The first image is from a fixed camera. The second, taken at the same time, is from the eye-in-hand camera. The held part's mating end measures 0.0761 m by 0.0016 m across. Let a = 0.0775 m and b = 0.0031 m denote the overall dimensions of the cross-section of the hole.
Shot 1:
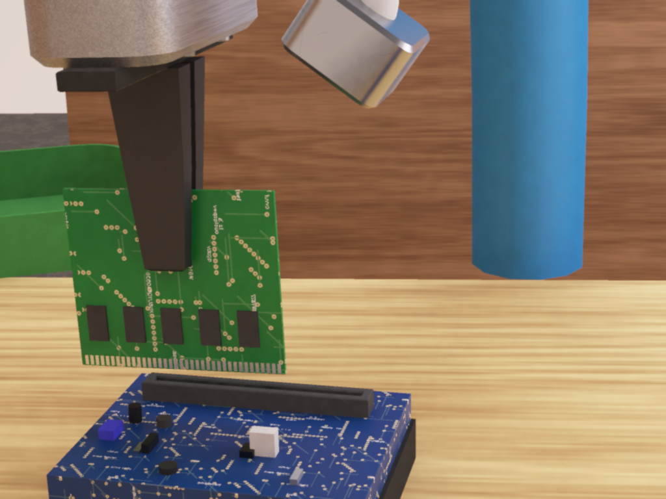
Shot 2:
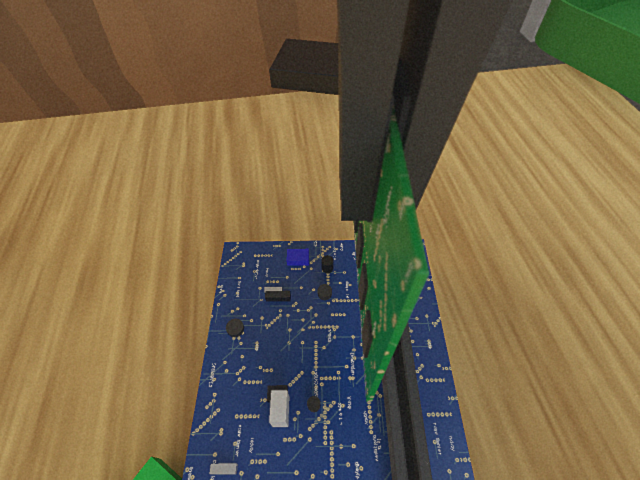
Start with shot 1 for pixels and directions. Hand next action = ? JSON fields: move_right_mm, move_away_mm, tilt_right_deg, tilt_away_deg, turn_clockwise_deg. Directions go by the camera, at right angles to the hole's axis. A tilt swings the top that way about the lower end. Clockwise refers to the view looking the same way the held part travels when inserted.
{"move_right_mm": 25.7, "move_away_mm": 3.0, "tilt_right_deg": 1, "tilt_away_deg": -1, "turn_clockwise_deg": 0}
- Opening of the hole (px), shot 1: (256, 385)
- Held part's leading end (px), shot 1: (182, 369)
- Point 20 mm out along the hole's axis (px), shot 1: (253, 333)
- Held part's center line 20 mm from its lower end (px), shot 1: (177, 315)
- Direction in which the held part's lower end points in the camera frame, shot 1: [0.05, 0.96, 0.29]
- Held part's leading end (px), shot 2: (359, 280)
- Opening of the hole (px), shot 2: (398, 358)
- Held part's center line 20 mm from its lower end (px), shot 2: (365, 245)
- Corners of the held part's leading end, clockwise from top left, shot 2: (351, 200), (355, 200), (371, 395), (365, 395)
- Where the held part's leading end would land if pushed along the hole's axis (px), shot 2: (357, 293)
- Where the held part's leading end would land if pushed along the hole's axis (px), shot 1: (184, 393)

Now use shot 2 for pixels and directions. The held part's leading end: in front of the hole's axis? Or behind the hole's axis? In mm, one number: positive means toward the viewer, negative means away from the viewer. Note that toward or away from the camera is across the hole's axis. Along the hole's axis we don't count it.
-18
